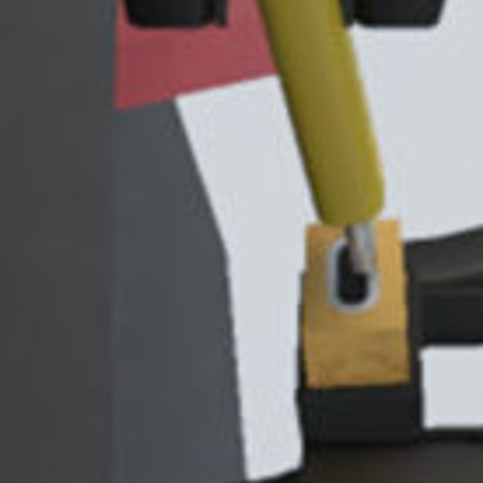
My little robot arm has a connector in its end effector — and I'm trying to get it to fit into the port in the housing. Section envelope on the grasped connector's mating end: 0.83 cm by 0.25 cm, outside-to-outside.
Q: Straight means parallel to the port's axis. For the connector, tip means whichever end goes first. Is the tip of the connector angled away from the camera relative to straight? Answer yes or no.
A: no
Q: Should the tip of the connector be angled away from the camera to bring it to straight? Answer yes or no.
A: yes
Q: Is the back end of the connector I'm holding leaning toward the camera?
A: No.
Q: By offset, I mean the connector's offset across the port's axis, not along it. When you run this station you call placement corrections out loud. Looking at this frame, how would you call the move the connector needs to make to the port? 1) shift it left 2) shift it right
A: 1
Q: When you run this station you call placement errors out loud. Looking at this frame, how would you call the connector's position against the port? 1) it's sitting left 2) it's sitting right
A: 2
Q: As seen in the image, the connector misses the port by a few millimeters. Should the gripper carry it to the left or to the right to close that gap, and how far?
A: To the left, 1.4 mm
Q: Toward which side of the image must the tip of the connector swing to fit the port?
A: Left
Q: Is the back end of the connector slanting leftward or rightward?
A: It slants leftward.
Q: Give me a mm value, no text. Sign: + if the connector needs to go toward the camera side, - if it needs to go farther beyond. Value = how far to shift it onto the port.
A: 2.6
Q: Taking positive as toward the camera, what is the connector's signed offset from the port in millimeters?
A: -2.6 mm
